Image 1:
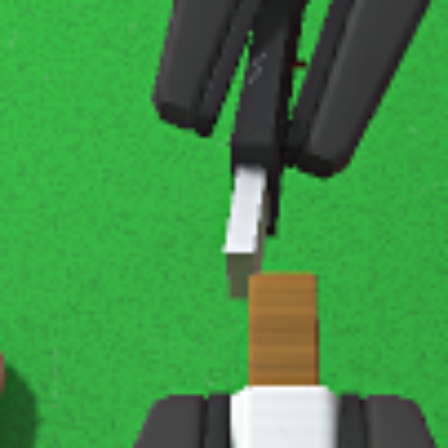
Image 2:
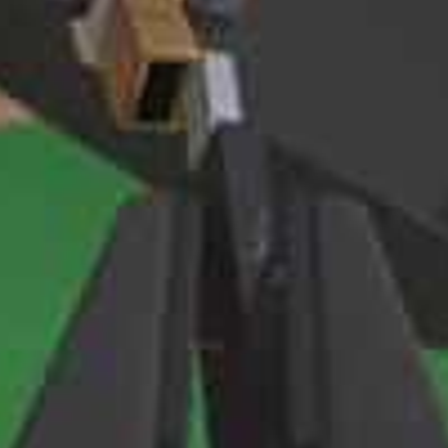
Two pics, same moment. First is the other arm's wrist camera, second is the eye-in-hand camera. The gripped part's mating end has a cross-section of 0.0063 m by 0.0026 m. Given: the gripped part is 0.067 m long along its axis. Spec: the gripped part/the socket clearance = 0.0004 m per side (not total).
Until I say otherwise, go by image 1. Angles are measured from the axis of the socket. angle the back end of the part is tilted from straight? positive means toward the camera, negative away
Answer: -11°

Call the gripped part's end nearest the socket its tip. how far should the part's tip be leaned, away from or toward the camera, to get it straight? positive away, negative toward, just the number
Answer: +11°

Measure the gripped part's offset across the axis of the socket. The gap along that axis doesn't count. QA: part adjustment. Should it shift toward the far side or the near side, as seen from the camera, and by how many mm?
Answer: Far side, 2.8 mm

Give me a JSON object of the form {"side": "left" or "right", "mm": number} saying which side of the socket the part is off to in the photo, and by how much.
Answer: {"side": "left", "mm": 3.8}

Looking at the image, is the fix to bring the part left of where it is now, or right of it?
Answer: The fix is to bring it right.

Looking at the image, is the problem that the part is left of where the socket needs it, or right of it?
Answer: It's left of it.

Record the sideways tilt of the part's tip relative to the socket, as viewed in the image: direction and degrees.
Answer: Left, 6°

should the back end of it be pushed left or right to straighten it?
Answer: left
